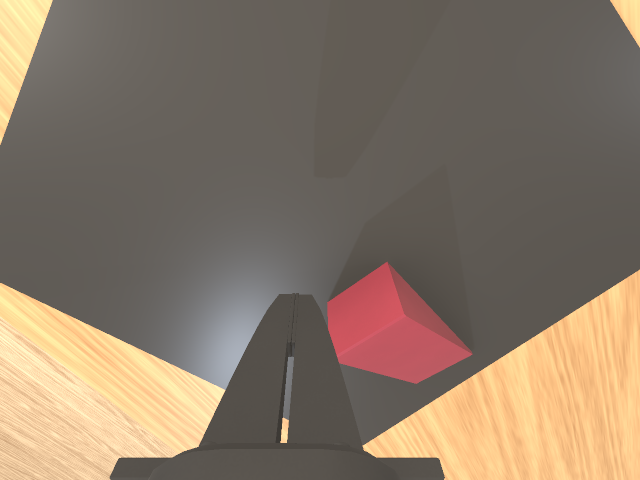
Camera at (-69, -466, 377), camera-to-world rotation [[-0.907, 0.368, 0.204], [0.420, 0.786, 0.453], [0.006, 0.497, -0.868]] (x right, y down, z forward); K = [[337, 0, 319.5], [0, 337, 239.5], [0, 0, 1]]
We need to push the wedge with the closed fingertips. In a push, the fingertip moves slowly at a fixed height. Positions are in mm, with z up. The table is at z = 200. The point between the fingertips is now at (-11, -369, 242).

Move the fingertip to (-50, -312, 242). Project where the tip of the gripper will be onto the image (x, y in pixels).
(402, 347)

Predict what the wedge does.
It slides, and turns clockwise by about 15° (seen from above).
